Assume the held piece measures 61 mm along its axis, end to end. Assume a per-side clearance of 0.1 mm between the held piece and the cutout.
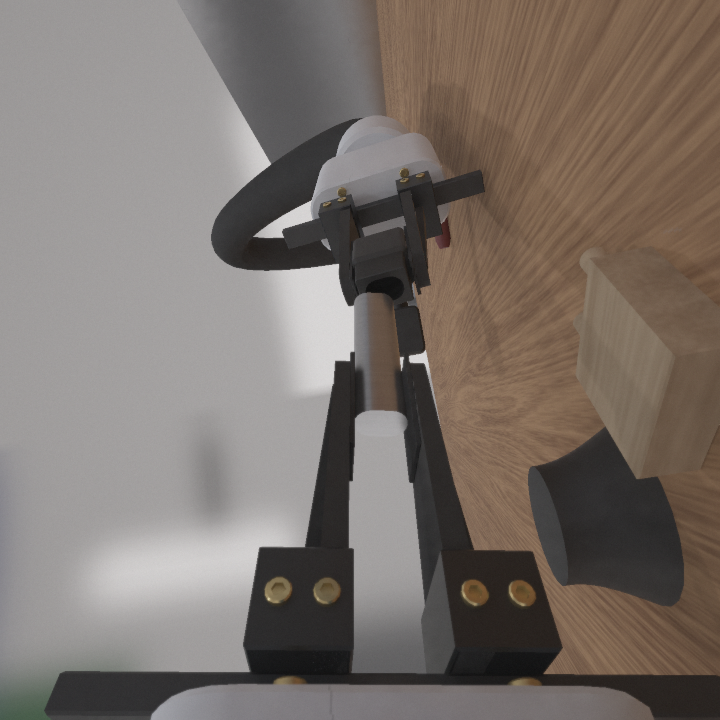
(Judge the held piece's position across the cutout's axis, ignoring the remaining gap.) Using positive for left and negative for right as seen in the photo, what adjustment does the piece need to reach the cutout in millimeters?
-4.4 mm

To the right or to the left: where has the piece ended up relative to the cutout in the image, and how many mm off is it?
To the left, 4.4 mm

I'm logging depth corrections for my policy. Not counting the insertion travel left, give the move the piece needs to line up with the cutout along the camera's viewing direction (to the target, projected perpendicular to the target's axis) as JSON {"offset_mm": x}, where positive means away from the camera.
{"offset_mm": -2.3}

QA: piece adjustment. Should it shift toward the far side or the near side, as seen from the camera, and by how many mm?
Near side, 2.3 mm

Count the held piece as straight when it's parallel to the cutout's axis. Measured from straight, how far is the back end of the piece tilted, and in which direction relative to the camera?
2.5°, away from the camera

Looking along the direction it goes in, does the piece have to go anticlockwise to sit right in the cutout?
Yes

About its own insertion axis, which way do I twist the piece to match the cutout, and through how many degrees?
Counterclockwise, through 19.7 degrees.
